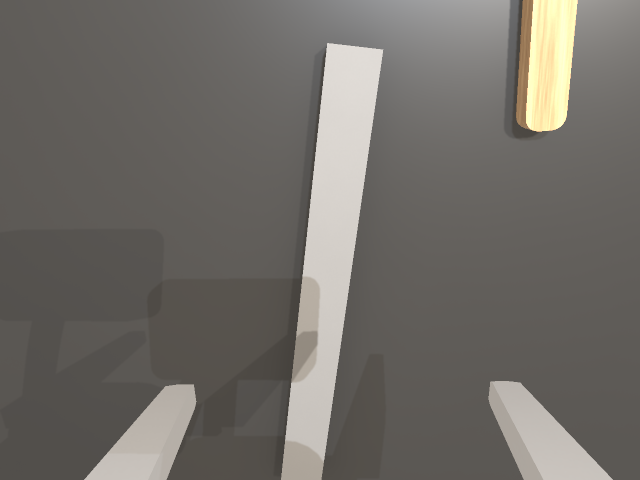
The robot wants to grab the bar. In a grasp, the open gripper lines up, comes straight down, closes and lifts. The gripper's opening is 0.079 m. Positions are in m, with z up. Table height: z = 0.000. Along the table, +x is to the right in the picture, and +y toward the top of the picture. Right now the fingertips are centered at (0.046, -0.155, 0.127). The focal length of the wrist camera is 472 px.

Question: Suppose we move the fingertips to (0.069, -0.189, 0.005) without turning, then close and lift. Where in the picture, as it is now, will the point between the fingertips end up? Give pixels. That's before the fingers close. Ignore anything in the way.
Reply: (378, 299)

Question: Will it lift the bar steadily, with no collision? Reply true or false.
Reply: false

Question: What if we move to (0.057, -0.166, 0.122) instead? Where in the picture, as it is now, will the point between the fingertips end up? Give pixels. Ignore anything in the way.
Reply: (377, 412)

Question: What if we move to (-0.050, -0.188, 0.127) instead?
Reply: (14, 478)

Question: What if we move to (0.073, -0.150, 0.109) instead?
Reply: (429, 341)

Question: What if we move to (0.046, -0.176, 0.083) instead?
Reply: (338, 364)
